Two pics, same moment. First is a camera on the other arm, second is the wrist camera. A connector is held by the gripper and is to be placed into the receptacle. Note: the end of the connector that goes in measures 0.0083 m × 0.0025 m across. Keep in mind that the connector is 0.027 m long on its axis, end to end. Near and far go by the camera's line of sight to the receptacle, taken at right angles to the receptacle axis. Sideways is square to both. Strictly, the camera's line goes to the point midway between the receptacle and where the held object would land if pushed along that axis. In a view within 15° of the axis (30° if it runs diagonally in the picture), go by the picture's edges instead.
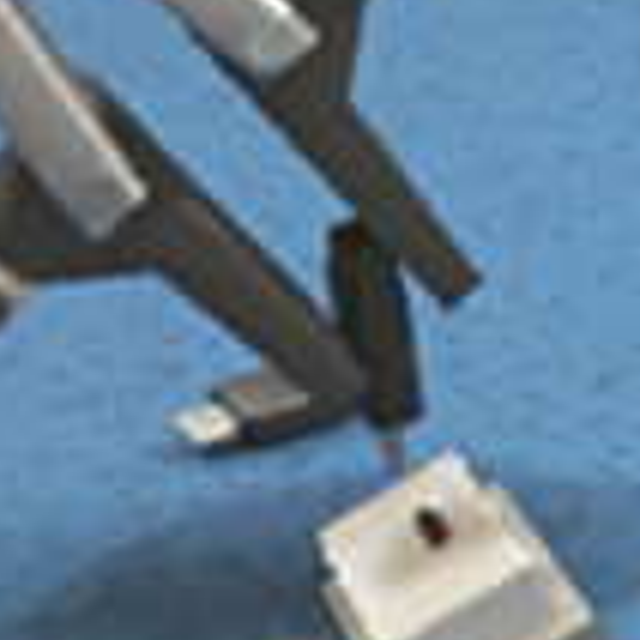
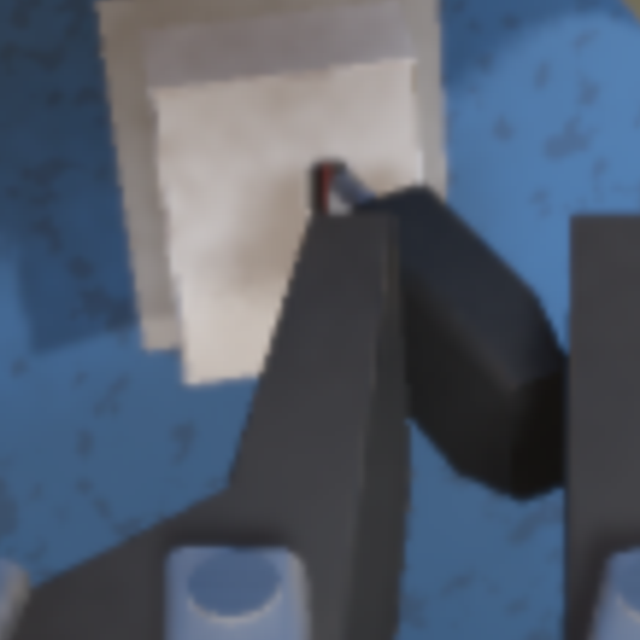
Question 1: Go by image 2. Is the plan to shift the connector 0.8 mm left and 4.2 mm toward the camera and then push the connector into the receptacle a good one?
Not yet. That move goes the wrong way. Tilt the connector's back end 18° left, pivoting on its leading end. Move the connector 0.8 mm left and 4.2 mm away from the camera. Then slide it straight in.
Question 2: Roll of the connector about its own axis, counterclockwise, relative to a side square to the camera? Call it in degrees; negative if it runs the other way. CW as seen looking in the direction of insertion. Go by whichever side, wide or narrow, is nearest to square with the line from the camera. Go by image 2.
-30
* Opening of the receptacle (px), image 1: (432, 527)
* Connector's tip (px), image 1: (394, 458)
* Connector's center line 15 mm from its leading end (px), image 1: (374, 338)
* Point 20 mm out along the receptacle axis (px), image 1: (353, 394)
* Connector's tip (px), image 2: (346, 220)
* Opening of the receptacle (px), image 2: (331, 210)
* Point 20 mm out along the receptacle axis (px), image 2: (370, 378)
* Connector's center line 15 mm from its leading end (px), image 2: (447, 332)
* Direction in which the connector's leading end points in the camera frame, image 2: [-0.51, -0.47, 0.72]
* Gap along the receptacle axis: 7.8 mm
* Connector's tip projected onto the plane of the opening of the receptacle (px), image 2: (331, 160)
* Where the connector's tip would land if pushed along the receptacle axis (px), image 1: (423, 508)
